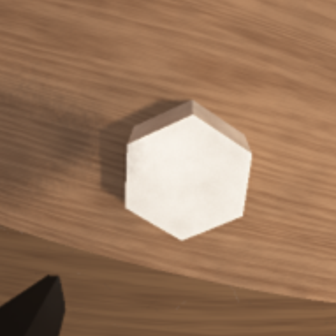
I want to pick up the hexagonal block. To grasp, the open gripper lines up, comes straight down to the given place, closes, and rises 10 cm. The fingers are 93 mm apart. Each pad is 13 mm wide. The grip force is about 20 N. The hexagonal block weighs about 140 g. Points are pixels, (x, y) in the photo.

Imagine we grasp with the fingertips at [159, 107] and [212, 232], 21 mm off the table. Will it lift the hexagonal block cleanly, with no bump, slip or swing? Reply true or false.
true
